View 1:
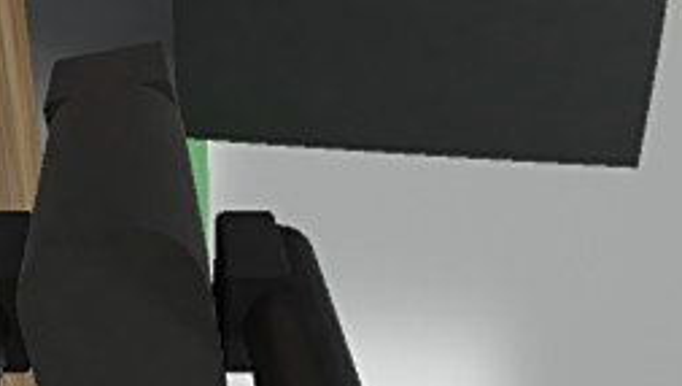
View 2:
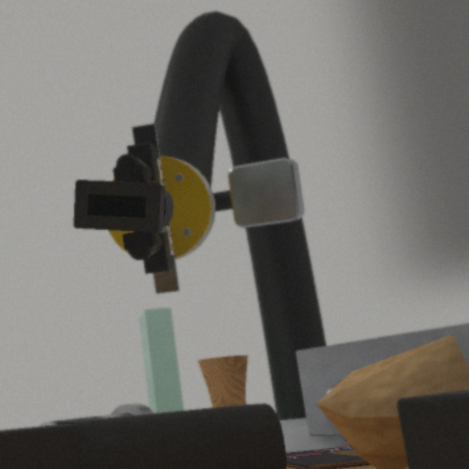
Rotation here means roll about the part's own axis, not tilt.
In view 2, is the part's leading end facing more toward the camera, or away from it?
toward
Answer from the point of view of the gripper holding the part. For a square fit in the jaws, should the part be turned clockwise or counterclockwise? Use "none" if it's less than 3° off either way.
clockwise
